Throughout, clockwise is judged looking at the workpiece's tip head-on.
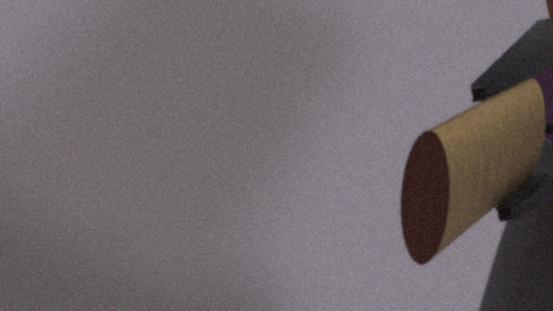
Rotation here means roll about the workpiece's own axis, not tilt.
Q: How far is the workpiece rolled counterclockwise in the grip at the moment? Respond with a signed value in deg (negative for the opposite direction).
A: -19

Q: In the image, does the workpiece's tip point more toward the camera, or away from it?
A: toward
